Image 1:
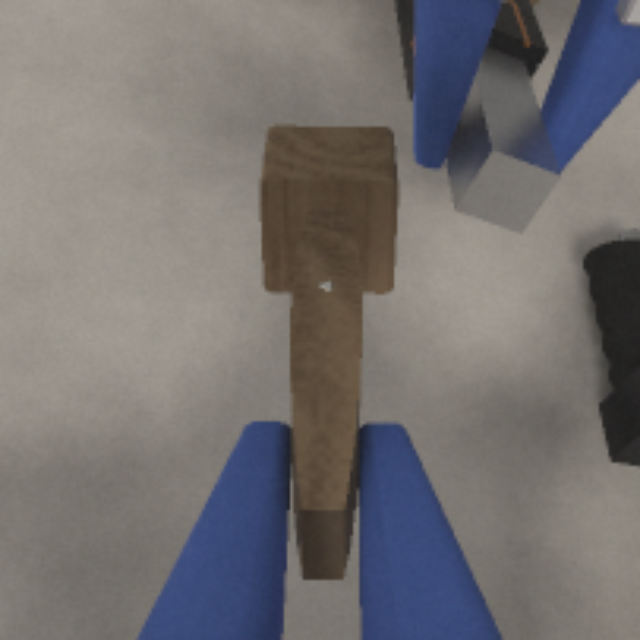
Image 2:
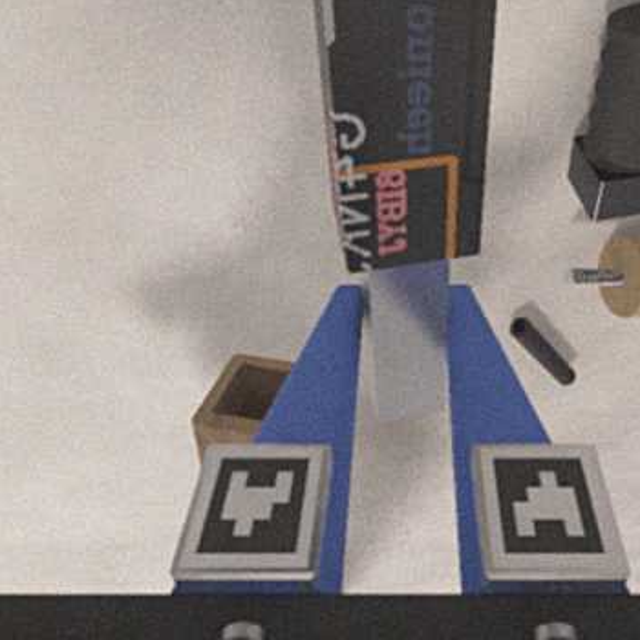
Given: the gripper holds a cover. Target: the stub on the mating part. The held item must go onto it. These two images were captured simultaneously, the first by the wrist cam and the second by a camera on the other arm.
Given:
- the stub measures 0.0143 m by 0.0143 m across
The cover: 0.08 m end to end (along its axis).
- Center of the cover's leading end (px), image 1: [329, 181]
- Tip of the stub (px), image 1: [507, 193]
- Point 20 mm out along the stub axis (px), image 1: [525, 263]
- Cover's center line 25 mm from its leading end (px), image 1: [328, 261]
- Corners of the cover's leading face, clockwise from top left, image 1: [266, 124], [394, 126], [389, 234], [270, 233]
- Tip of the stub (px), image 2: [404, 389]
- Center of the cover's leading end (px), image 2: [258, 392]
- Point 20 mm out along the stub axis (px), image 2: [405, 446]
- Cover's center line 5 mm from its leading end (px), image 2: [260, 408]
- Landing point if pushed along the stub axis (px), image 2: [256, 384]
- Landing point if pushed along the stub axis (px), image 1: [329, 173]
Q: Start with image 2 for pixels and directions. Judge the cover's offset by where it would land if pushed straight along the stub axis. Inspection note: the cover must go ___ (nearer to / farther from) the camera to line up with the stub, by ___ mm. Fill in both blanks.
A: Nearer to, 8 mm
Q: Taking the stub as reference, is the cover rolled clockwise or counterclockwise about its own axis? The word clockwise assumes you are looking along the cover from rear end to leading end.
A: Counterclockwise
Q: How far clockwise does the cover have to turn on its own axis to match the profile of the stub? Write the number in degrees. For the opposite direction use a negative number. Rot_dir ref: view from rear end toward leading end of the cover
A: +23
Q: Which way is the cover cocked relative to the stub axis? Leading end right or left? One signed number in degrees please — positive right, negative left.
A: +3
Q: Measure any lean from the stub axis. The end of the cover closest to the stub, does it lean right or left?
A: It leans right.
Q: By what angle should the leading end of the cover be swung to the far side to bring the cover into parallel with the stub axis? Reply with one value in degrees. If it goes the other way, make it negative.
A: -4
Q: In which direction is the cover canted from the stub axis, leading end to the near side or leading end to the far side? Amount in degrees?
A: Far side, 4°
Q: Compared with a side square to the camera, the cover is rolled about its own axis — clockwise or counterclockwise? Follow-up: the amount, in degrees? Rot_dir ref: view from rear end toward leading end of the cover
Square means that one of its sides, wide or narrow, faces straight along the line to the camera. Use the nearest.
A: Counterclockwise, 29°
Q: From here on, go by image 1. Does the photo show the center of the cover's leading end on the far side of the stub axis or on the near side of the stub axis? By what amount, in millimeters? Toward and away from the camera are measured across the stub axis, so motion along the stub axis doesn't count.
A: Near side, 10 mm
